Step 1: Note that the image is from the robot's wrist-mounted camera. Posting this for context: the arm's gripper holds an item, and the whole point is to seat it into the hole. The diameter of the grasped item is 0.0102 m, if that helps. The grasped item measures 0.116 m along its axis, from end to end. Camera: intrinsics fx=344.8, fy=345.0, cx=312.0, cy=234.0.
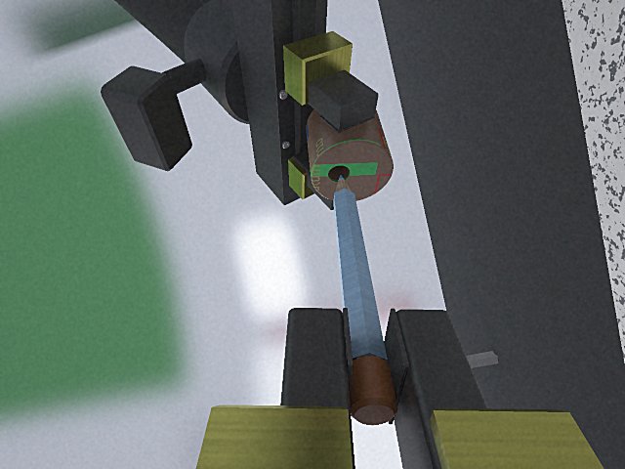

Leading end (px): x=340, y=176
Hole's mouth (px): x=339, y=173
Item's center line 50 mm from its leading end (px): x=348, y=234
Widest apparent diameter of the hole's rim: 22 px
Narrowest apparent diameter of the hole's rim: 16 px
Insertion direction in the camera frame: [-0.07, -0.80, 0.60]
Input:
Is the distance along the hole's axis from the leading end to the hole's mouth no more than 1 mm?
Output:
No
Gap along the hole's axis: 0.0065 m
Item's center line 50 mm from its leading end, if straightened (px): x=356, y=263
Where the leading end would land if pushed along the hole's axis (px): x=339, y=167
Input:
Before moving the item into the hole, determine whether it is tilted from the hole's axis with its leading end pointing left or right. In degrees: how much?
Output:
Right, 1°
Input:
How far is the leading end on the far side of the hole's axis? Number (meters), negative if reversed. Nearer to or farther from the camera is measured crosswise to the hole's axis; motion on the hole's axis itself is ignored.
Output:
-0.0045
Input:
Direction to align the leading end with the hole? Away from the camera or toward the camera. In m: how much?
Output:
Away, 0.0045 m
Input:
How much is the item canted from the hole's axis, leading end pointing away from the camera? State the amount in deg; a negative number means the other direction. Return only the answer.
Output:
19
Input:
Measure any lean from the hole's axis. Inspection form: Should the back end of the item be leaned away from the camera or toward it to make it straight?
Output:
The back end should be leaned 19° away from the camera.
